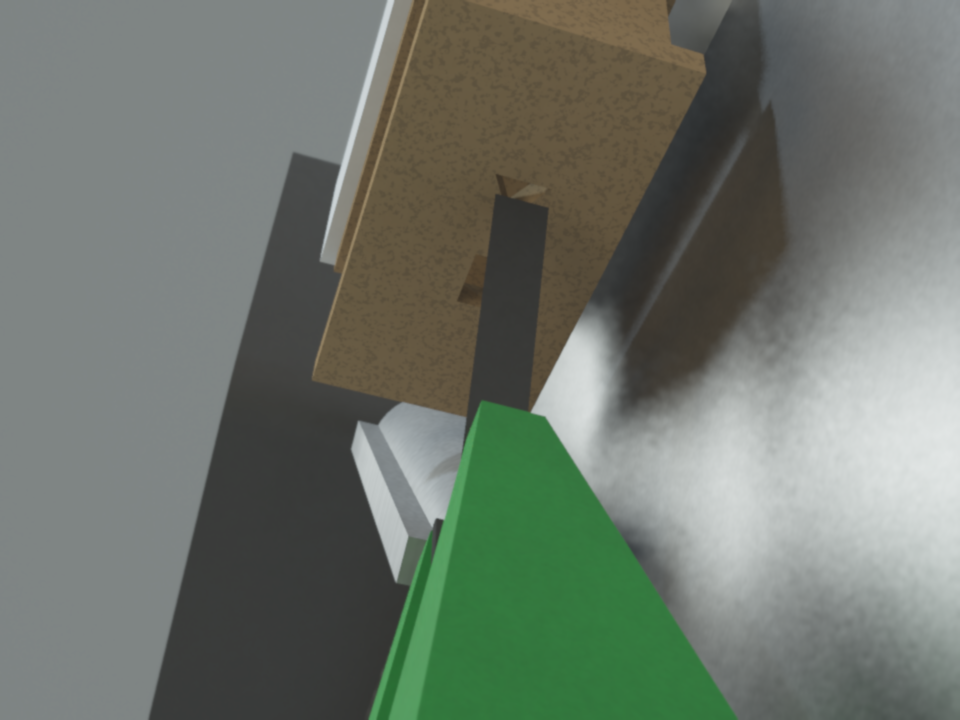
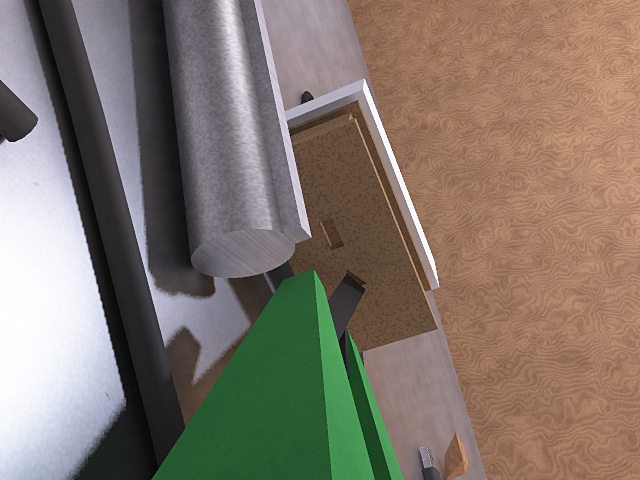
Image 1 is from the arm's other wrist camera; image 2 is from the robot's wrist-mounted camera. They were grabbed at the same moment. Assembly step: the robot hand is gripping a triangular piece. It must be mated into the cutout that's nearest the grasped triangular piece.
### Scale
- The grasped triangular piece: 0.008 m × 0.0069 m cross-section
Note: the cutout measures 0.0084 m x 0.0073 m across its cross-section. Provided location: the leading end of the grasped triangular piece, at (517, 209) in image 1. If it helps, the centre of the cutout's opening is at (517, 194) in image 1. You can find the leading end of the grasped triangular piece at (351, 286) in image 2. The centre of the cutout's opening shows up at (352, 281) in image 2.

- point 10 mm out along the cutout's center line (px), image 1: (516, 238)
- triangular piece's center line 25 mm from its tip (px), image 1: (499, 361)
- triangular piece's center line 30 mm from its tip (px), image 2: (335, 312)
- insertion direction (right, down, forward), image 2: [0.09, -0.41, 0.91]
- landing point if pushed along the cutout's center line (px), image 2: (352, 281)
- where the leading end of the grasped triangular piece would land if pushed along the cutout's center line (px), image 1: (518, 194)

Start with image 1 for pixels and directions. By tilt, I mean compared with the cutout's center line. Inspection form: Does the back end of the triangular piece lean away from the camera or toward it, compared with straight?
The back end leans 14.8° away from the camera.

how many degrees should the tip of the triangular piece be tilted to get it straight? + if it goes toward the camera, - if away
-14.8°

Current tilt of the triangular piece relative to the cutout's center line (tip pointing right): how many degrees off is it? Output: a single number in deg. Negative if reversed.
+3.5

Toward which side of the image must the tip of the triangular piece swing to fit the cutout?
Left

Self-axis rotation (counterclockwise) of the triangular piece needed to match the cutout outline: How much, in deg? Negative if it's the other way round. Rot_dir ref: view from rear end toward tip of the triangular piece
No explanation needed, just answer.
0.0
